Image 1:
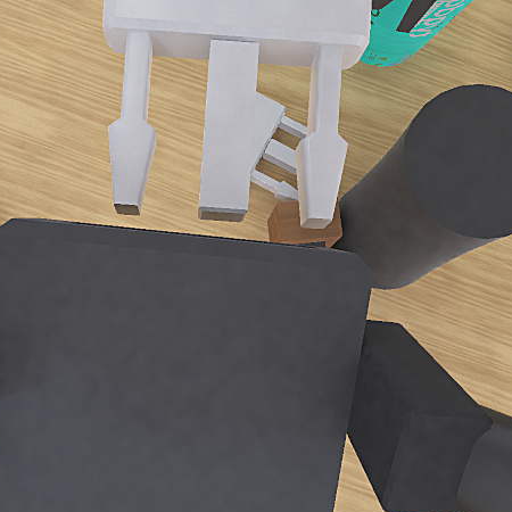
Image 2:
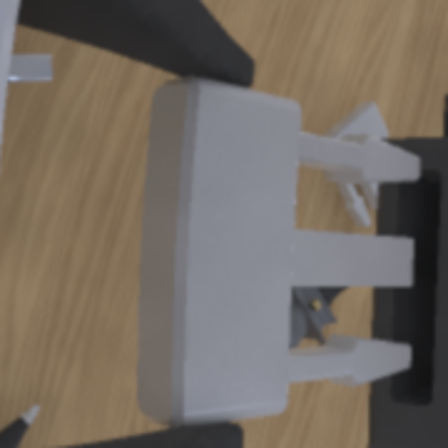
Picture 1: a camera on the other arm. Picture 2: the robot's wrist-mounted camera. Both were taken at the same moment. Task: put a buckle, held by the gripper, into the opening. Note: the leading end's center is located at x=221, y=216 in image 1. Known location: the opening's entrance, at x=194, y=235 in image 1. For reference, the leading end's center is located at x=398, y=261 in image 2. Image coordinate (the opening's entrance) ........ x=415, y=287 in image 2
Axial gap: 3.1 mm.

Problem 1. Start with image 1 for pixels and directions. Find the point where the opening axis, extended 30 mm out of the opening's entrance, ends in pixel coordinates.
x=217, y=15

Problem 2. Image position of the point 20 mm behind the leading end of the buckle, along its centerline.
x=230, y=86

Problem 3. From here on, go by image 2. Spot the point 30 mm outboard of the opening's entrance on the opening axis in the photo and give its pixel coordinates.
x=319, y=283

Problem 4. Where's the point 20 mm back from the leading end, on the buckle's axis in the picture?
x=305, y=257

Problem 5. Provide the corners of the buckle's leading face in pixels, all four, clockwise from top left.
x=388, y=158, x=419, y=156, x=409, y=368, x=378, y=363

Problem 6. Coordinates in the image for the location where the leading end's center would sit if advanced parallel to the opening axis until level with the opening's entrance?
x=406, y=262

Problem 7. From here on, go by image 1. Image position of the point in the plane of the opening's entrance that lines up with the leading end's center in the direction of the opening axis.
x=219, y=237

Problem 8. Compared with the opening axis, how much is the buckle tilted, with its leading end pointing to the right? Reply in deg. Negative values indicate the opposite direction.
2

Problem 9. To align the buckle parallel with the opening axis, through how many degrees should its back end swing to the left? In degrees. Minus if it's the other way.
-2

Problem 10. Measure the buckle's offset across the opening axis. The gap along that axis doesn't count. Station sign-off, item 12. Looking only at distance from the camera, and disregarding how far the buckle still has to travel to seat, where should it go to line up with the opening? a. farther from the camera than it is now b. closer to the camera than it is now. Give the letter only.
b

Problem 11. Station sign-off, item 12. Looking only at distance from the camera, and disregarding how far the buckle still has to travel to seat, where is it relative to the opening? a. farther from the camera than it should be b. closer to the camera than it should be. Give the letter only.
a

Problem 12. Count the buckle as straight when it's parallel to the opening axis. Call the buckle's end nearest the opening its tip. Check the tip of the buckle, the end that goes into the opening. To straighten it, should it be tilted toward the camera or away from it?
Away from it

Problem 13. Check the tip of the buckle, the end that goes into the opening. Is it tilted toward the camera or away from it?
Toward the camera

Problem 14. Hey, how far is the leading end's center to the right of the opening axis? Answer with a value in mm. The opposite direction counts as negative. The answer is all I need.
4

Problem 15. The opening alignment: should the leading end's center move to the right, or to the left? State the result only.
left

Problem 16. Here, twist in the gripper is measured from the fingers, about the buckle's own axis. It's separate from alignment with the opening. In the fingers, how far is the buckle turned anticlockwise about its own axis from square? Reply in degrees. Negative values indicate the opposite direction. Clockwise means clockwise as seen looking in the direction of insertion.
-3

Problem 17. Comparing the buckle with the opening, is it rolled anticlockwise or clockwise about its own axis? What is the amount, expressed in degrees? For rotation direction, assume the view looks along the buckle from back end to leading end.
1° clockwise

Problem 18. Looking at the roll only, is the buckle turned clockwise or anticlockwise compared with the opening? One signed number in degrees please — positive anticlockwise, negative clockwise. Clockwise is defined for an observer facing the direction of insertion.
-1
